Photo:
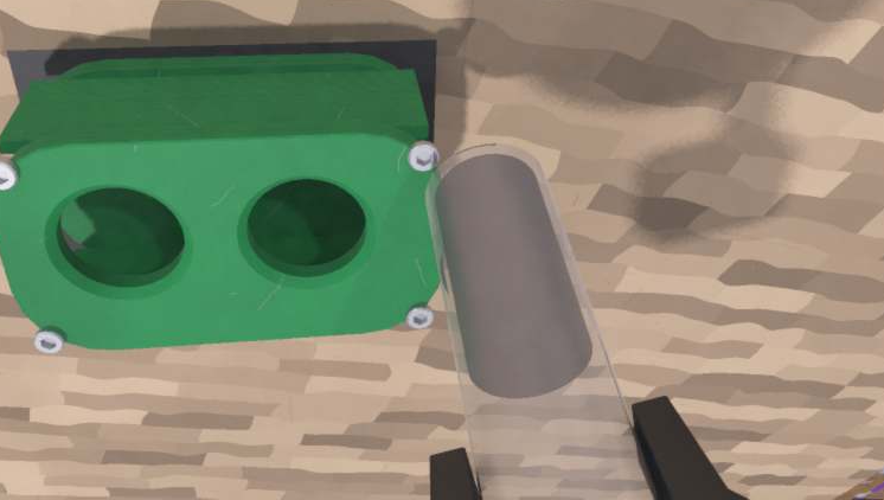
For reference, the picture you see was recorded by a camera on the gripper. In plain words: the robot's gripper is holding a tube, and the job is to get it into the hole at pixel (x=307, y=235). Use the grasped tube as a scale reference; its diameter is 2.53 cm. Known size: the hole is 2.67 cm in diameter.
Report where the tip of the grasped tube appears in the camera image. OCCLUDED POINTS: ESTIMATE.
(485, 189)

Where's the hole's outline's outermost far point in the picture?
(318, 281)

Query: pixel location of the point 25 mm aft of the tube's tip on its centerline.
(508, 276)

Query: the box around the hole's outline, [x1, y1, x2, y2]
[246, 184, 367, 282]

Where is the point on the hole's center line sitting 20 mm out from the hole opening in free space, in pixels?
(308, 291)

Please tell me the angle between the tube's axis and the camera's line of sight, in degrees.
42

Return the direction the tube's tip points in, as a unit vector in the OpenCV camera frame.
[-0.13, -0.67, 0.73]

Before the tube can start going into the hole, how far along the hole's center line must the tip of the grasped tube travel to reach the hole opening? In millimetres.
10.7 mm

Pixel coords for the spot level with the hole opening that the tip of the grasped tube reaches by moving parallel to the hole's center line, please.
(476, 163)

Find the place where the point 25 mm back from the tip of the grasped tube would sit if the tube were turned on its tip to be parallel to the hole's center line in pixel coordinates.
(509, 261)

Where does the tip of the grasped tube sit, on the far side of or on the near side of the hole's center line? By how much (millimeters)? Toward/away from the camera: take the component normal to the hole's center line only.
11.6 mm to the near side

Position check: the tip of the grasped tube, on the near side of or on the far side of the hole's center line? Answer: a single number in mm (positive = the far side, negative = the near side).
-11.6

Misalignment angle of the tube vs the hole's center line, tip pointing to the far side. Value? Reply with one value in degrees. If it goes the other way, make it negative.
-8

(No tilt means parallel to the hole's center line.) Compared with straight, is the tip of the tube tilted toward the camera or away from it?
The tip is tilted 8° toward the camera.

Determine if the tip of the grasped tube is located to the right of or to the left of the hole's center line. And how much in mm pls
39.1 mm right
